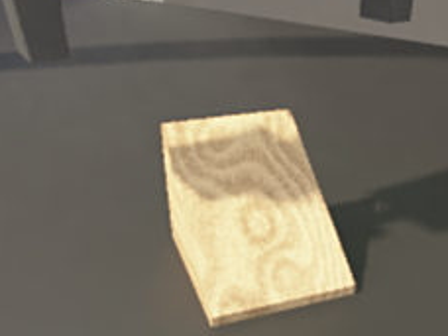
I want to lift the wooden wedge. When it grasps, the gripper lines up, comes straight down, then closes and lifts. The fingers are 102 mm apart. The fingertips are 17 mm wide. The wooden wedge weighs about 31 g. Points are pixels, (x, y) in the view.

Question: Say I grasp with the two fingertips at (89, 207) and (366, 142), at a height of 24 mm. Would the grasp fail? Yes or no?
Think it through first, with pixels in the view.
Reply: Way in: clear.
The fingers overlap it by 16 mm from their tips.
Width at the pads: 45 mm
Once gripped, the pads press on it about 5° from head-on.
Weight: about 31 g
Center of mass: (247, 213), 12 mm horizontally from the middle of where it's gripped
The pads can hold that.
Answer: No
